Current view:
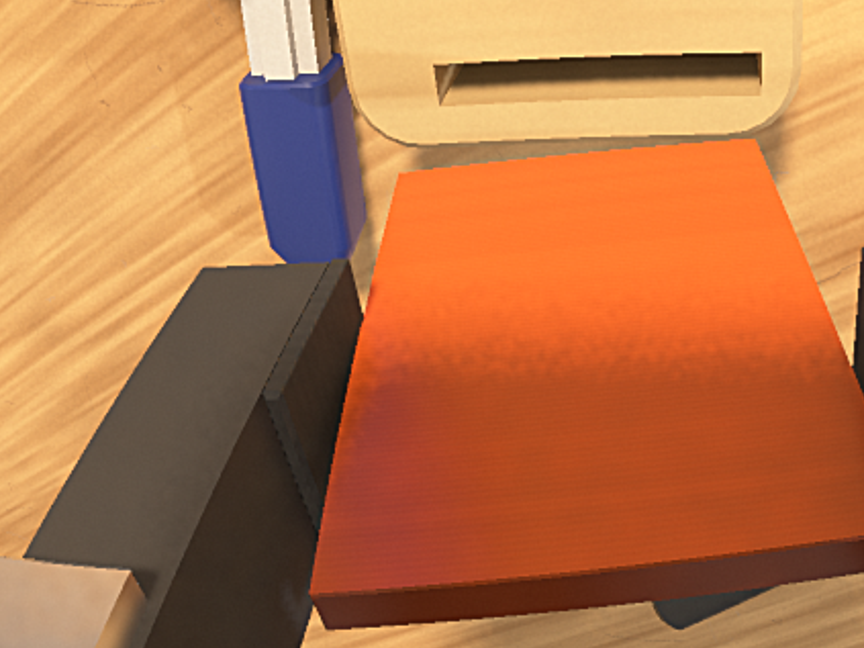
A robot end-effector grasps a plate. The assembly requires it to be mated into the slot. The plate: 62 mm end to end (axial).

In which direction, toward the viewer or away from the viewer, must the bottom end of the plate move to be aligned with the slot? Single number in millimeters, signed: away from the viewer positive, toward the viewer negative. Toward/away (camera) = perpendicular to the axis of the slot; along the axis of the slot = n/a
-3
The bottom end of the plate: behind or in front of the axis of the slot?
behind
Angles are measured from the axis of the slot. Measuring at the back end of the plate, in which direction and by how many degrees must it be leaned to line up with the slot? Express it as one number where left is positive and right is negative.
+8°
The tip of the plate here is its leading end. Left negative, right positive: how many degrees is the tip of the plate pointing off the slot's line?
-8°
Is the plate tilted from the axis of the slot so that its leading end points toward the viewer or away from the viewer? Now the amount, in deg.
3 degrees away
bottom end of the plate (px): (577, 168)
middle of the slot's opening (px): (595, 78)
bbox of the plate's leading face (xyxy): [398, 137, 754, 202]
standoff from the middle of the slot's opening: 21 mm
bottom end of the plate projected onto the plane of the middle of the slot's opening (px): (595, 97)
